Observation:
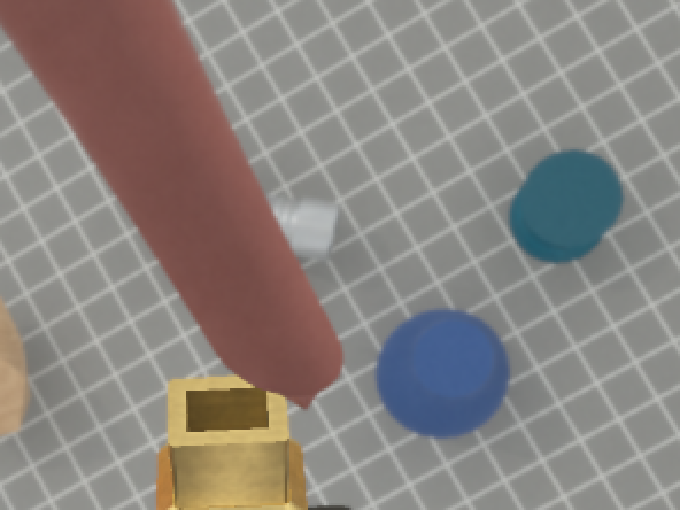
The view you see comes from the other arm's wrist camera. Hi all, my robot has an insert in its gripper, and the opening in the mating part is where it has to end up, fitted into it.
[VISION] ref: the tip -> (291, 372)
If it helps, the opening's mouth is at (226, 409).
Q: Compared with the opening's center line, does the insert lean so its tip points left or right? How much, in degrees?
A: 12° right
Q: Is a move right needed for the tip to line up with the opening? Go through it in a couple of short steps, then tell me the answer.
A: Tip at (291, 372), opening at (226, 409)
Gap along the axis ≈ 6.1 mm
Pushed straight in, it lands at (290, 430)
Its miss has a component of 63.5 px right
Scale that way ≈ 13.1 px/mm
Offset = 63.5 / 13.1 = 4.8 mm
=> No
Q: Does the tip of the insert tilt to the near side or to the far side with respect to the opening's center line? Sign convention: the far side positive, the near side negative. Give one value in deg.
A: 25
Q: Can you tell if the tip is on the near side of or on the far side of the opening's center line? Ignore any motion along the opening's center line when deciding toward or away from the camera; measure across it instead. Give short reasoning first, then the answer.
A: Tip at (291, 372), opening at (226, 409)
Gap along the axis ≈ 6.1 mm
Pushed straight in, it lands at (290, 430)
Its miss has a component of 23.5 px to the near side
Scale that way ≈ 9.28 px/mm
Offset = 23.5 / 9.28 = 2.5 mm
=> Near side
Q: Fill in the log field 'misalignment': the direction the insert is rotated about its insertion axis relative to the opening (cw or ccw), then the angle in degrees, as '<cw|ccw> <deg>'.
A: cw 43
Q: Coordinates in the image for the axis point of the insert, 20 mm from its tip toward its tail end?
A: (222, 253)
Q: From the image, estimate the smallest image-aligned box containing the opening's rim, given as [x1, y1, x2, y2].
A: [186, 386, 269, 432]
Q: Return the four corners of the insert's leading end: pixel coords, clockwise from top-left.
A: (276, 333), (337, 370), (306, 412), (245, 374)
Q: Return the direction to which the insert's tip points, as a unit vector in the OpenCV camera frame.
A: [0.34, 0.26, 0.90]
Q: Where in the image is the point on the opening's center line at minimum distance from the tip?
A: (224, 351)
